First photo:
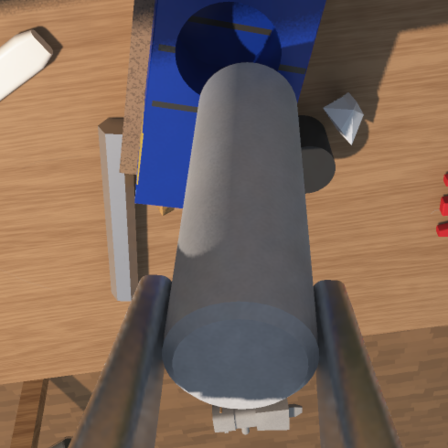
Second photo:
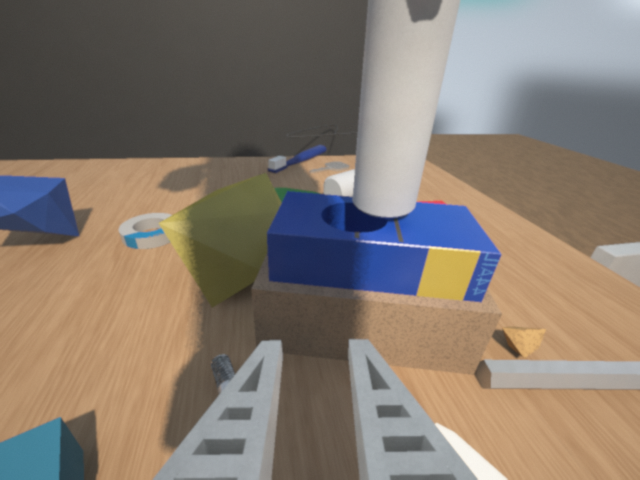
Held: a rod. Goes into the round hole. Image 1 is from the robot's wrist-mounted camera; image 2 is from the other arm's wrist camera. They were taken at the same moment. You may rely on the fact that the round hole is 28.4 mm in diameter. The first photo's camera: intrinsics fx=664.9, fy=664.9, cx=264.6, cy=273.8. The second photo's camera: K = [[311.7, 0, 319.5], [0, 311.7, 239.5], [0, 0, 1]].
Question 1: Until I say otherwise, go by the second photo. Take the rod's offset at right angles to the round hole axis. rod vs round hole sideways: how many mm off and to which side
11 mm, right

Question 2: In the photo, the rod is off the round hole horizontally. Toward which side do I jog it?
The left side

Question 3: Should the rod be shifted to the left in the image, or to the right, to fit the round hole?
It should be shifted to the left.

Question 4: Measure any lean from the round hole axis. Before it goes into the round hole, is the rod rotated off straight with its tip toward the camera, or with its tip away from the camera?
It's rotated with its tip away from the camera.

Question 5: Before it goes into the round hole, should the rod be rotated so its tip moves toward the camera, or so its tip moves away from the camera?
It should be rotated so its tip moves toward the camera.

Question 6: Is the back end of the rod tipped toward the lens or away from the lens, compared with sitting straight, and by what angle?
Toward the lens, 6°

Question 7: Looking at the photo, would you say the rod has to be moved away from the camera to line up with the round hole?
No

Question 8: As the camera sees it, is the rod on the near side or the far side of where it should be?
the far side

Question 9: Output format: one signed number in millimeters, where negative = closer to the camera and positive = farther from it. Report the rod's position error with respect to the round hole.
9
